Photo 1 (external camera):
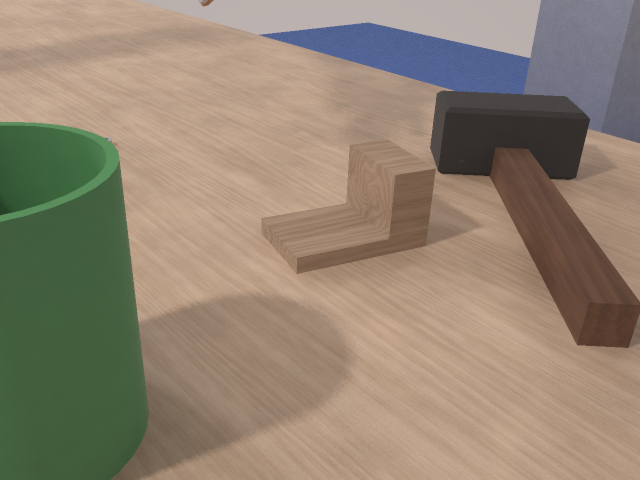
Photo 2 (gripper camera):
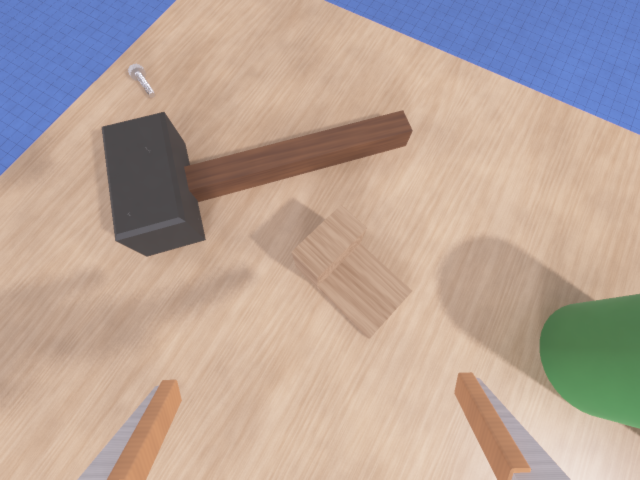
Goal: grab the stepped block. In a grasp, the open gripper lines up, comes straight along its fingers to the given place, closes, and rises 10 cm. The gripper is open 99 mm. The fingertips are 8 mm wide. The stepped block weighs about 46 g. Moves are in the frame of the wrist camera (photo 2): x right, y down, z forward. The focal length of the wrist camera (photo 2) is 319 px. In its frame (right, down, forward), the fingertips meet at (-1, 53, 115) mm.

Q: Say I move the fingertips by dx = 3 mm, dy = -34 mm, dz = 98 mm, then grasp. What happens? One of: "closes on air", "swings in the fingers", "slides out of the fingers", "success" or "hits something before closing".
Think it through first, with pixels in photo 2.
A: Open fingertips: (249, 268) and (397, 265)
Their height above the table: 40 mm
Way in: clear.
The fingers overlap it by 8 mm from their tips.
They meet a corner or a slope.
That's too steep for friction to hold.
Answer: slides out of the fingers
